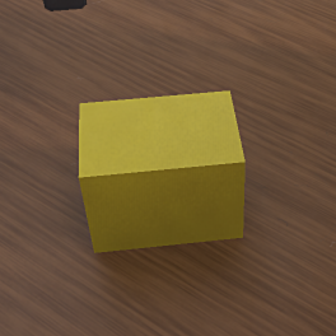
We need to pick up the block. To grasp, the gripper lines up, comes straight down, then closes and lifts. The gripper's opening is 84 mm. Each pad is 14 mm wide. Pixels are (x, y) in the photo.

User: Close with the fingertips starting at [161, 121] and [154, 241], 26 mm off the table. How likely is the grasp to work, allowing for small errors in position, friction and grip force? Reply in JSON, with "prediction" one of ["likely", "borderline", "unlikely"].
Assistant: {"prediction": "likely"}
